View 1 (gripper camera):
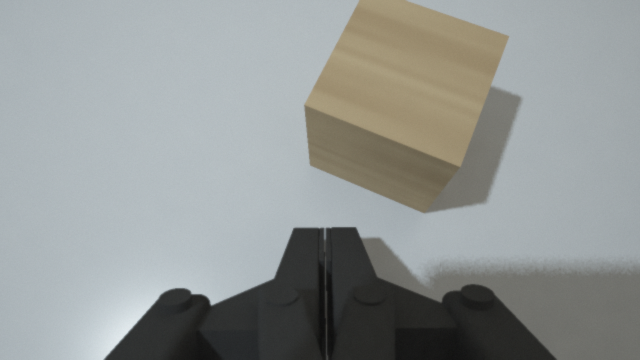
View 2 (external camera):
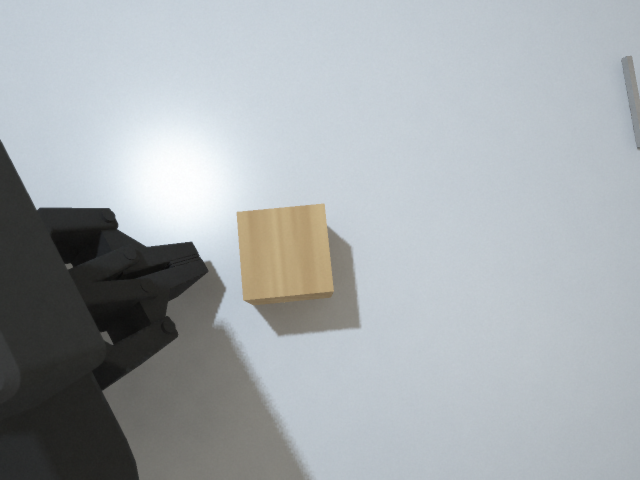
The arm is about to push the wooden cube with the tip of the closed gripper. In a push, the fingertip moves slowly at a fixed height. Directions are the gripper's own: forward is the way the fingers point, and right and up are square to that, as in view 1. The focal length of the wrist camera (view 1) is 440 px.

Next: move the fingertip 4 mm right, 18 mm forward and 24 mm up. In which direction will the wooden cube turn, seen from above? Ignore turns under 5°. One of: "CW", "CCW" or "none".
CW

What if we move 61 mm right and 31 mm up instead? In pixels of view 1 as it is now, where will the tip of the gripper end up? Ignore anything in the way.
(632, 129)
